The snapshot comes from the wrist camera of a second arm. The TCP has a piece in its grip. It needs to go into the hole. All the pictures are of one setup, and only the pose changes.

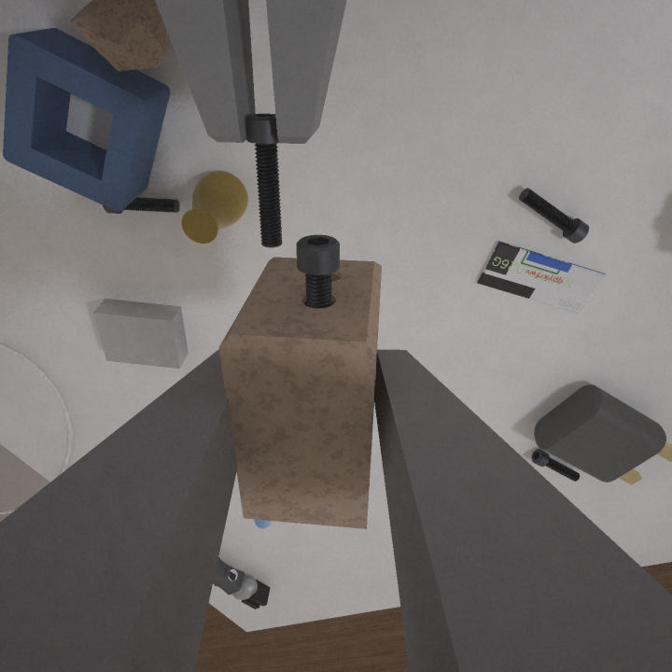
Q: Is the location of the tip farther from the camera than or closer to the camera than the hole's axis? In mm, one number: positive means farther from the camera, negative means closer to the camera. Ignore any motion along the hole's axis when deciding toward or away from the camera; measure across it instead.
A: +15.9
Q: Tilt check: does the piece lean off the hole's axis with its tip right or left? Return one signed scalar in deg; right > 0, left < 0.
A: -1
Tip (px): (271, 244)
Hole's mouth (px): (326, 275)

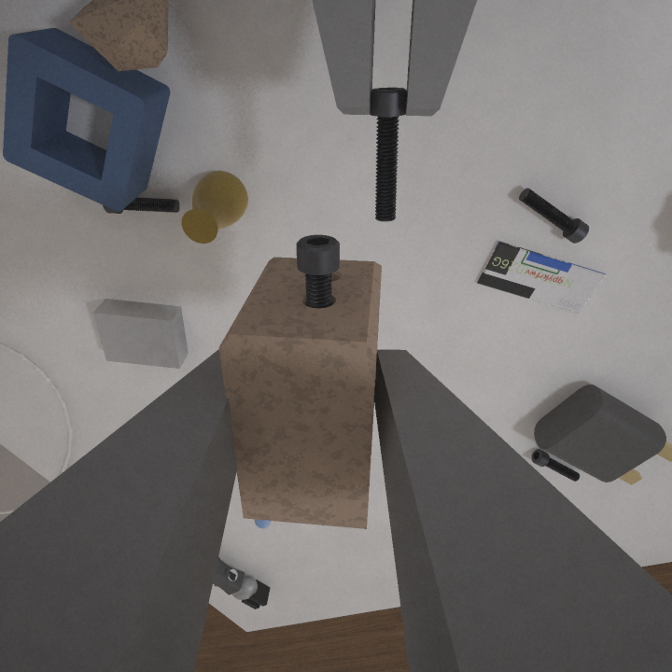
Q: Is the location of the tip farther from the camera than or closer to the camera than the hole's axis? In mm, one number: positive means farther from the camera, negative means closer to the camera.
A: +20.3
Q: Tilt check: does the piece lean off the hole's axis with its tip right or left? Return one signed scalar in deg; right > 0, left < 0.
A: +2
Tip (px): (385, 218)
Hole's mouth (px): (326, 275)

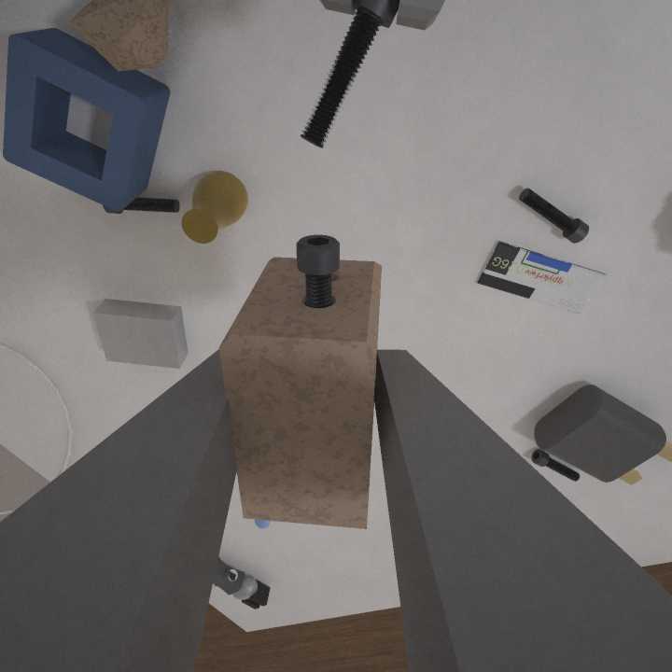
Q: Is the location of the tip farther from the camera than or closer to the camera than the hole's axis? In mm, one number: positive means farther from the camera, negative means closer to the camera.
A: +3.4
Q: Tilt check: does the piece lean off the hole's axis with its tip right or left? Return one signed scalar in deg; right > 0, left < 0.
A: -27
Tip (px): (311, 142)
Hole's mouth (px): (326, 275)

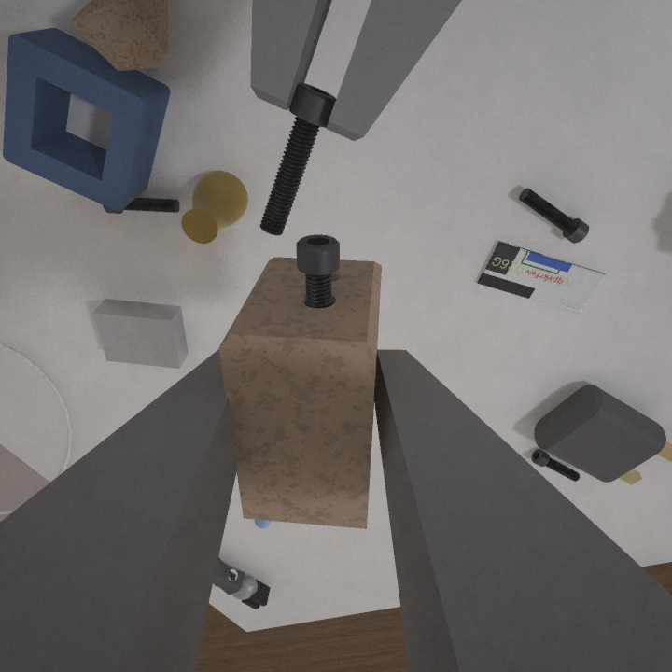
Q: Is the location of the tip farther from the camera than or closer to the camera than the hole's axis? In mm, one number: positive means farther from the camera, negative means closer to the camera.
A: +3.7
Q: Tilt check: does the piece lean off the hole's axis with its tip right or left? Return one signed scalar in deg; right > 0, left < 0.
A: -21
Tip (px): (271, 229)
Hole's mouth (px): (326, 275)

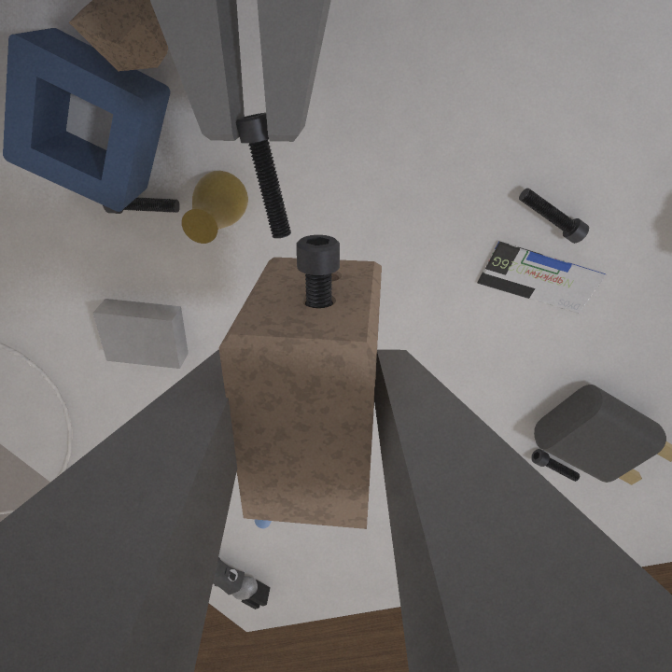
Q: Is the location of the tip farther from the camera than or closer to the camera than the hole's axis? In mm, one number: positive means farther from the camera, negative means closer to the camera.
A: +23.7
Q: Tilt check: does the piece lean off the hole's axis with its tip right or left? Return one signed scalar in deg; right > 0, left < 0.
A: +11
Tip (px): (281, 235)
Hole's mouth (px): (326, 275)

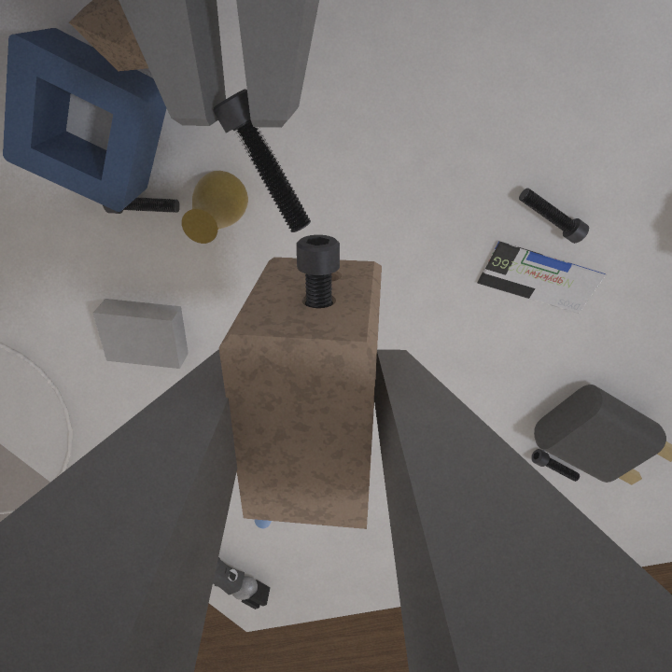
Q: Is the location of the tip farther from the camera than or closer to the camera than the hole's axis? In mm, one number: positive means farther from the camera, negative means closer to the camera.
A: +6.9
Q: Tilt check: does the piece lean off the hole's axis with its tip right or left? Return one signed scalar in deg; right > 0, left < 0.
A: +27
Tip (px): (301, 226)
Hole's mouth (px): (326, 275)

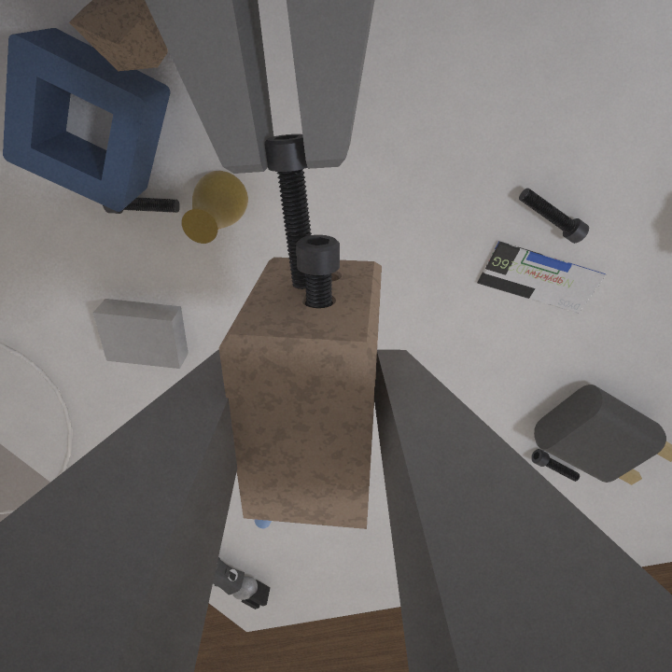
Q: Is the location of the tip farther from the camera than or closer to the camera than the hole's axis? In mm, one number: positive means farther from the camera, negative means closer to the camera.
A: -4.9
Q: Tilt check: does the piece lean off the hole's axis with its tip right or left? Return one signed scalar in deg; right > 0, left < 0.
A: +5
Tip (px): (304, 284)
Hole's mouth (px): (326, 275)

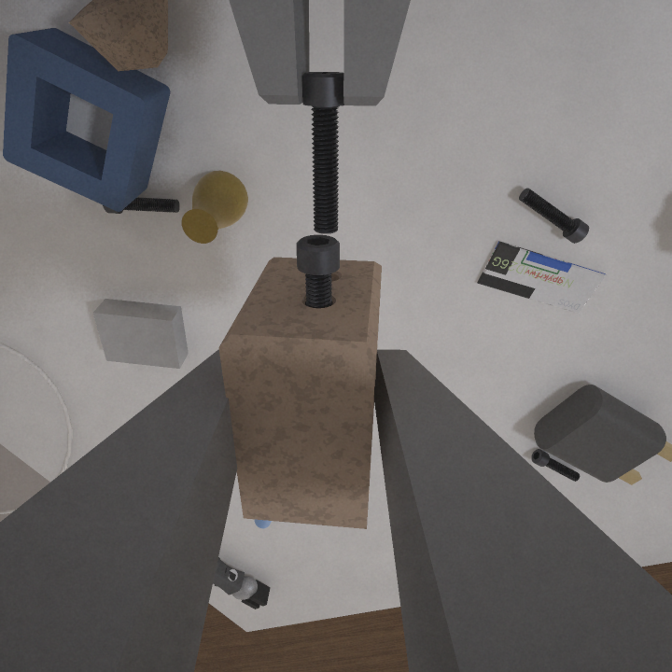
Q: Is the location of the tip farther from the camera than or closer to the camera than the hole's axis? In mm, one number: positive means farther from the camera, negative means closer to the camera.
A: 0.0
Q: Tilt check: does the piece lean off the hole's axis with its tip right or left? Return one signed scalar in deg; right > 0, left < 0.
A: 0
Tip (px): (326, 230)
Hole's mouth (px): (326, 275)
